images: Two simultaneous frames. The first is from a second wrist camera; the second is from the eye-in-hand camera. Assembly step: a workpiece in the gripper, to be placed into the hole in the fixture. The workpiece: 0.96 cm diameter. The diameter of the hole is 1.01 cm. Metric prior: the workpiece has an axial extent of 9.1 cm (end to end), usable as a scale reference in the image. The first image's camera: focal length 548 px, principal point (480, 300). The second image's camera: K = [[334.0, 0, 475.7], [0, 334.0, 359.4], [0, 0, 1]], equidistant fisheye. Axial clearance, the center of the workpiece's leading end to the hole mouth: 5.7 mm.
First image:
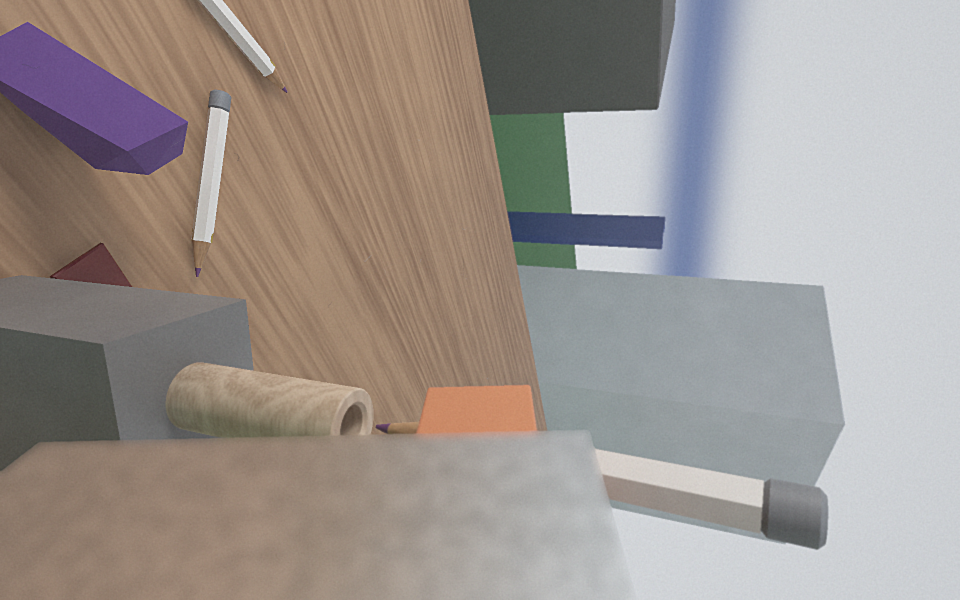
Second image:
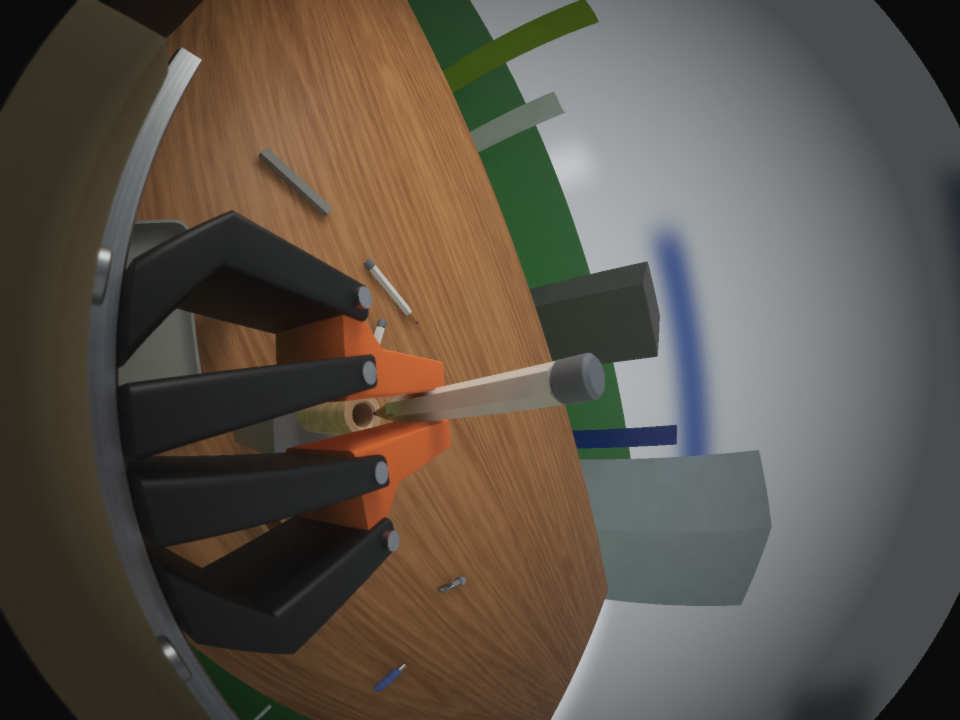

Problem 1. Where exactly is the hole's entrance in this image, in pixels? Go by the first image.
(354, 426)
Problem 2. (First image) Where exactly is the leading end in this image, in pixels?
(376, 426)
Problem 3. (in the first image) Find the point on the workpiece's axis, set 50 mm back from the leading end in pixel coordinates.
(579, 468)
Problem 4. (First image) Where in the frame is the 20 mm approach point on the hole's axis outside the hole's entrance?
(429, 440)
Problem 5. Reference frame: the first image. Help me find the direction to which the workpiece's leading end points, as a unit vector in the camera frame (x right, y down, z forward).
[-0.88, -0.06, 0.47]
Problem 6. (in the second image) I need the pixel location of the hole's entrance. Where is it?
(363, 415)
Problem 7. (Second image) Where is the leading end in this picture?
(373, 413)
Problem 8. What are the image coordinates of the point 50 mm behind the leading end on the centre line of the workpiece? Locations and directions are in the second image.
(459, 400)
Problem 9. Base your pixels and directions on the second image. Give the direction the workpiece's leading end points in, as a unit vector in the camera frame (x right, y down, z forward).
[-0.71, 0.20, 0.68]
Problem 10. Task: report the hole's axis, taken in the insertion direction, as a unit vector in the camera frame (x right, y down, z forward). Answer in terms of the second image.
[-0.80, 0.12, 0.59]
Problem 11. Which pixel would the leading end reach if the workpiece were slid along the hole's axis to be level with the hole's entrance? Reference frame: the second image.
(365, 413)
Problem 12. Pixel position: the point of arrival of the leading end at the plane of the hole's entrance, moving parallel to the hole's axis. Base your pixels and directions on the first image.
(356, 422)
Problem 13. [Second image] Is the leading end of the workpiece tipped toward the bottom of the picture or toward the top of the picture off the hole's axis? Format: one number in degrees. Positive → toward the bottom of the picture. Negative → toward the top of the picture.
4
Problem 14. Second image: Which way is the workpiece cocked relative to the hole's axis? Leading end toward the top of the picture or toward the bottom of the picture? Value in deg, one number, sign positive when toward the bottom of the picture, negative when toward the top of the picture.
4
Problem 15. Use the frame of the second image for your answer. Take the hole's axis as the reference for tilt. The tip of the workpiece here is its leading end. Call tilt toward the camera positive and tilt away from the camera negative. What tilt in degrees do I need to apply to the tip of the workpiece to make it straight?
+8°
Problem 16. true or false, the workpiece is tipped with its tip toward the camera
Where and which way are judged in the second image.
false
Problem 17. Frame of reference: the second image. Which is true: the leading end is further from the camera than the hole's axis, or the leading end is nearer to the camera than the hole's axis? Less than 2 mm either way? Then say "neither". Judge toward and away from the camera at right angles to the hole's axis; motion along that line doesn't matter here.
neither
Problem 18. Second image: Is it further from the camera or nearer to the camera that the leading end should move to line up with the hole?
Nearer
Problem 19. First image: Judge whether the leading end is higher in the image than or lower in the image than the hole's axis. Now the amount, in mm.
Higher, 0.9 mm
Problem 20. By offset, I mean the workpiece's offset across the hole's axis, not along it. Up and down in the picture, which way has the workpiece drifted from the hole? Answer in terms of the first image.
Up
